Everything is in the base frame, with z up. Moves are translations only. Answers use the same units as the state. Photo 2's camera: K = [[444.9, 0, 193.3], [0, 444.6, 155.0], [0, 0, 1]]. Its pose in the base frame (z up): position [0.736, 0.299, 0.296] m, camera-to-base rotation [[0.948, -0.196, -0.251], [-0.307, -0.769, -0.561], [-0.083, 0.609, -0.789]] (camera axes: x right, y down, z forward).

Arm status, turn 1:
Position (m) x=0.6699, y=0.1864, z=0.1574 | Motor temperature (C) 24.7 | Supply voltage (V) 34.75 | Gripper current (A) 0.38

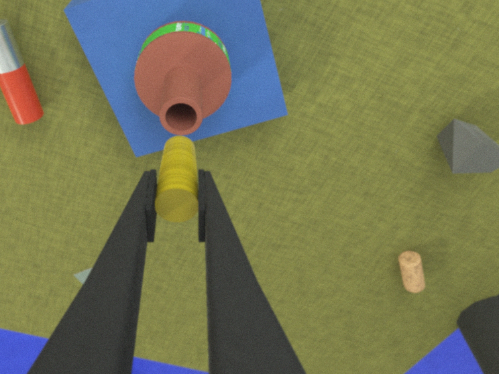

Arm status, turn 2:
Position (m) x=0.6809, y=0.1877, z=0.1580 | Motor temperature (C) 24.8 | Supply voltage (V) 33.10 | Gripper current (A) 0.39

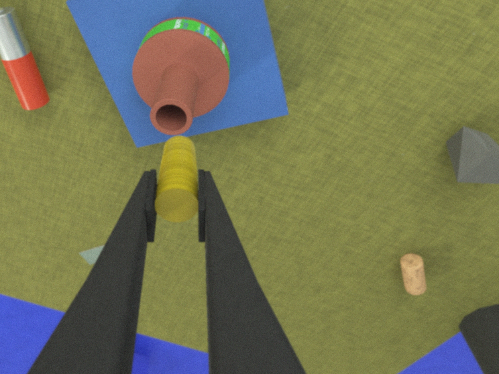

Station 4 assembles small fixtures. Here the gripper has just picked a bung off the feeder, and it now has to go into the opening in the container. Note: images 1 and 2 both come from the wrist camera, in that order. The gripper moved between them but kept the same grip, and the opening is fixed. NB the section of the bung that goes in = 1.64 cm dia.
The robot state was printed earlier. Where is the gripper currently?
x=0.6809, y=0.1877, z=0.1580
